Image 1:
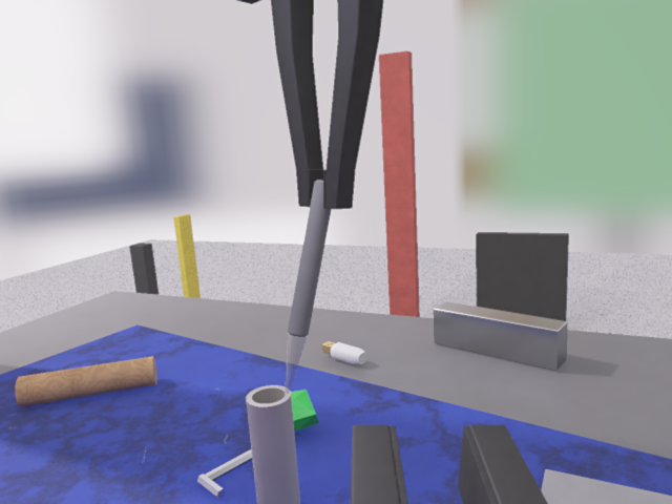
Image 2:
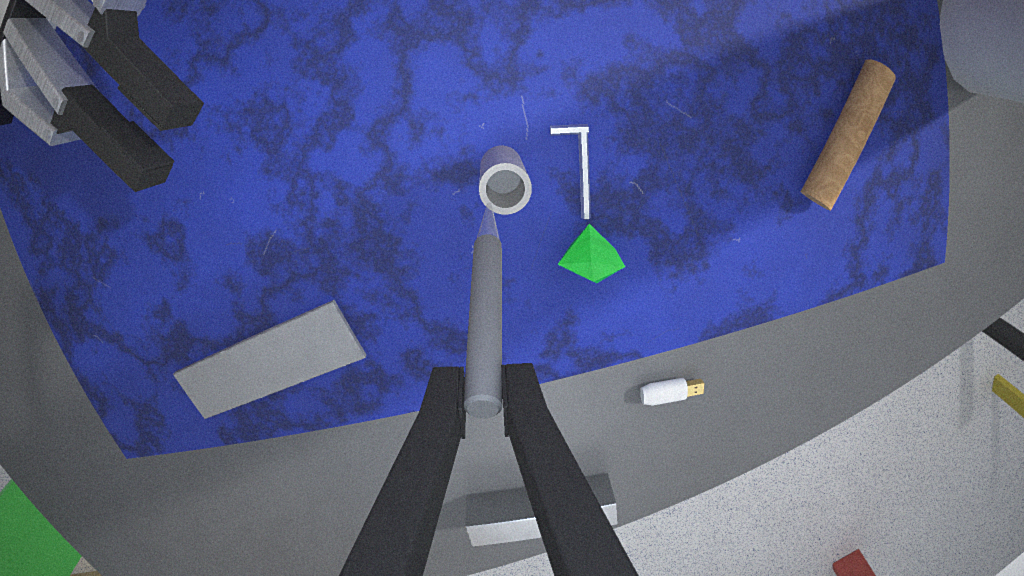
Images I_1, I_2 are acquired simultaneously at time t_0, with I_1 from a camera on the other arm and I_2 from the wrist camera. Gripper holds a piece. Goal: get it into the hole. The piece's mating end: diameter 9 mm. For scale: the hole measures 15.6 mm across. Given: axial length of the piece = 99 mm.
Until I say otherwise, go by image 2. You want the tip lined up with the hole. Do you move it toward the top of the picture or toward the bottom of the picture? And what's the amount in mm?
5.9 mm up
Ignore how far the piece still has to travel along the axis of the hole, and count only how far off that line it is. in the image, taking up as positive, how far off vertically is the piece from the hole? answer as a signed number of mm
-5.9 mm
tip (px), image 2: x=489, y=204
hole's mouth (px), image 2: x=505, y=189
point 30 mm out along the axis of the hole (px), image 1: x=262, y=335
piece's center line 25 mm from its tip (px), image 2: x=487, y=240
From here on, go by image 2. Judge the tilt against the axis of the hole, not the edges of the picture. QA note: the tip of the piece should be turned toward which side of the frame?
Left
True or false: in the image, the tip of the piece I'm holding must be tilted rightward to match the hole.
False
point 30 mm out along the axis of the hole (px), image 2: x=508, y=207
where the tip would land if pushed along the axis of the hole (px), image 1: x=286, y=395
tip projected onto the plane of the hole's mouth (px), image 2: x=489, y=203
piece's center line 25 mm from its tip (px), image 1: x=296, y=340
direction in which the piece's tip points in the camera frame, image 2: [-0.01, -0.64, 0.77]
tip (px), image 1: x=286, y=392
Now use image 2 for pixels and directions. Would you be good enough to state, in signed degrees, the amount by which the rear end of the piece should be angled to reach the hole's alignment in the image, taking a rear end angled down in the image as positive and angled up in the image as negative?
-17°
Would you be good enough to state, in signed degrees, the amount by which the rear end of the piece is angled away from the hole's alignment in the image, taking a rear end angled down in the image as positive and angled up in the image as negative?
+17°
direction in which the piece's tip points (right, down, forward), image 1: [-0.18, 0.98, 0.04]
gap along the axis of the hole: 1.4 mm
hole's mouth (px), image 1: x=268, y=395
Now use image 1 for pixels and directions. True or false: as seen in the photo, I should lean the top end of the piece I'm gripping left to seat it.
True
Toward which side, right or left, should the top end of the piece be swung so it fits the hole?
left
